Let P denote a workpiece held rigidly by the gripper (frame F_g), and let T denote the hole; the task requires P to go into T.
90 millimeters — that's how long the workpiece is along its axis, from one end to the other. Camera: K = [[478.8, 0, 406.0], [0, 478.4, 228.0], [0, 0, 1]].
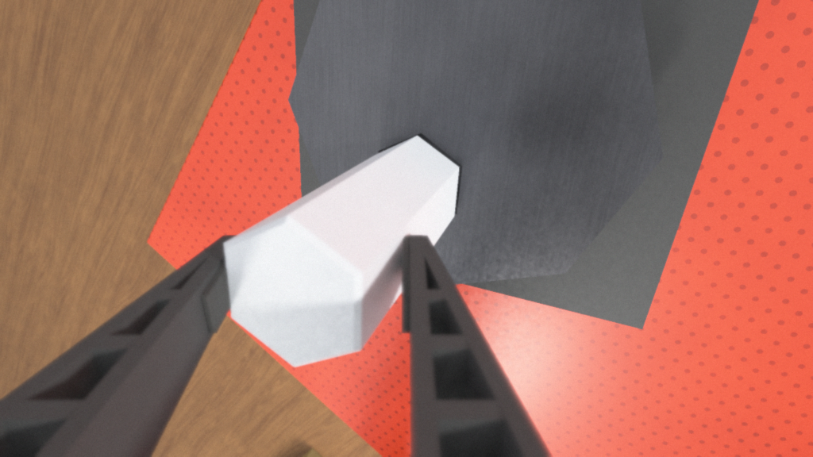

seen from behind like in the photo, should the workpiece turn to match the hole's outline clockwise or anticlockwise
clockwise

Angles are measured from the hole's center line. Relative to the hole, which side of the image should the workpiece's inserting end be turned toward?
Right

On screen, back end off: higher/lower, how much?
Higher, 3°

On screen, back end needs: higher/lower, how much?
Lower, 3°

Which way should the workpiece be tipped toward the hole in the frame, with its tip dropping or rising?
rising
